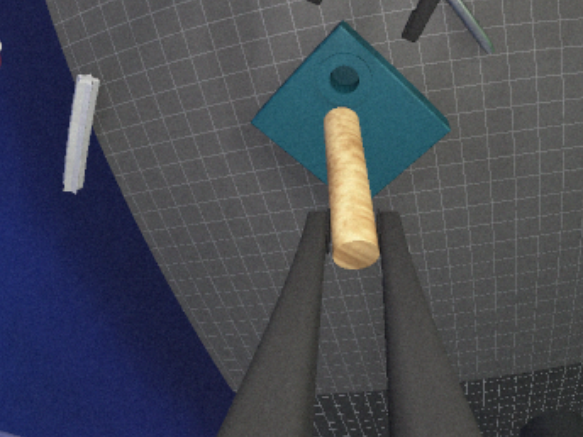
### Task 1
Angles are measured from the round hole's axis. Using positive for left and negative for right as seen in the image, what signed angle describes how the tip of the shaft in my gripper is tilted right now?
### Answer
11°
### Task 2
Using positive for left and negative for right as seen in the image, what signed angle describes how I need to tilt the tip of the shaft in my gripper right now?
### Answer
-11°
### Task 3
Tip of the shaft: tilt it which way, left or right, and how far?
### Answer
11° to the right
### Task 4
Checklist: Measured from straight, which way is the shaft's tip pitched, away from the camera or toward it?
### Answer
The tip is pitched 11° toward the camera.
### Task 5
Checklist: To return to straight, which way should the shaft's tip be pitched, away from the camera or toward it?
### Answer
The tip should be pitched 11° away from the camera.
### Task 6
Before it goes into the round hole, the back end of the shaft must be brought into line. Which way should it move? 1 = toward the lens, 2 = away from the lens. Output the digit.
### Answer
1
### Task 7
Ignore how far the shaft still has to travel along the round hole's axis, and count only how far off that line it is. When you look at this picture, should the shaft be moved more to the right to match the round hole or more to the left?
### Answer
left
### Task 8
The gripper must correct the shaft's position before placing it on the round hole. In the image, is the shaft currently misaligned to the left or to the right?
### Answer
To the right
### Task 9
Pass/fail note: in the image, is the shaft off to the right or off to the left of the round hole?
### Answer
Off to the right
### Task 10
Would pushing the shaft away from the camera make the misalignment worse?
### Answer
No
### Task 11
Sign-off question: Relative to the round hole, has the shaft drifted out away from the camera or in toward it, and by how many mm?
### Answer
In toward the camera, 1.9 mm
